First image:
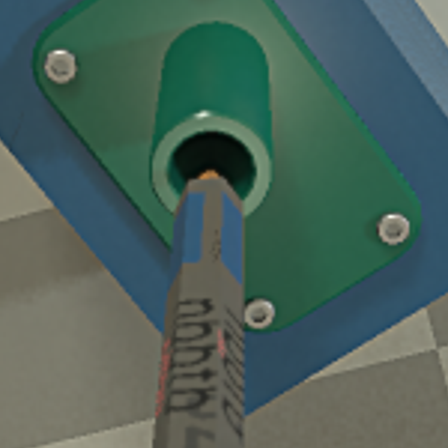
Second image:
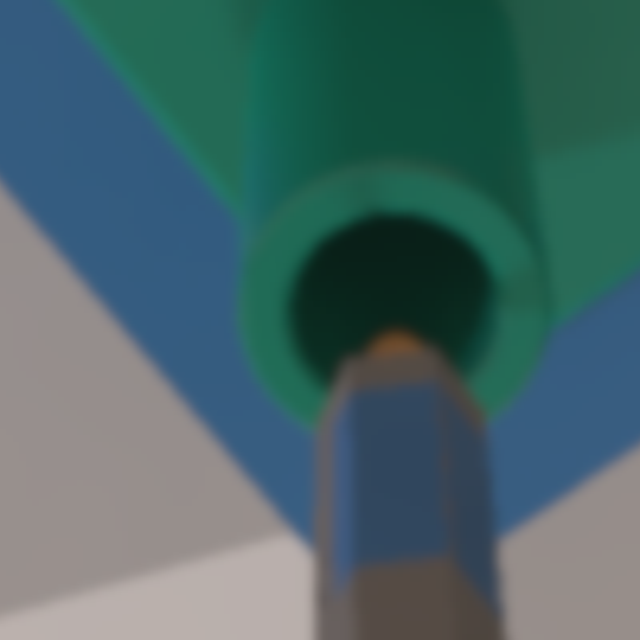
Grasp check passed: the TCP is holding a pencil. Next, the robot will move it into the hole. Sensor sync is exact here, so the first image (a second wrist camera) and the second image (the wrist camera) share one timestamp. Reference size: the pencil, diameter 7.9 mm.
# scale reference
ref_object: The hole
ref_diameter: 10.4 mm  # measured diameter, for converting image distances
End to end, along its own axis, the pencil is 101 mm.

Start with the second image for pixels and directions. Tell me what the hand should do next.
It's lined up and straight, so guide it straight in.
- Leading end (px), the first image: (210, 172)
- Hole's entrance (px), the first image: (211, 171)
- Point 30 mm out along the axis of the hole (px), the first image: (206, 283)
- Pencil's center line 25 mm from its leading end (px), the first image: (206, 264)
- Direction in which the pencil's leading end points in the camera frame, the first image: [0.02, -0.37, 0.93]
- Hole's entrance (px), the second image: (395, 311)
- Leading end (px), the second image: (396, 338)
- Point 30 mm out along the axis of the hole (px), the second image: (406, 587)
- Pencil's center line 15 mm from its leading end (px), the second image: (402, 468)
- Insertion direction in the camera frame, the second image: [-0.04, -0.37, 0.93]
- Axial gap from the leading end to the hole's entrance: 1.8 mm
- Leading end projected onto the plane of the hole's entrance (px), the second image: (395, 324)
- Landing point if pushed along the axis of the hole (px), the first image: (211, 167)
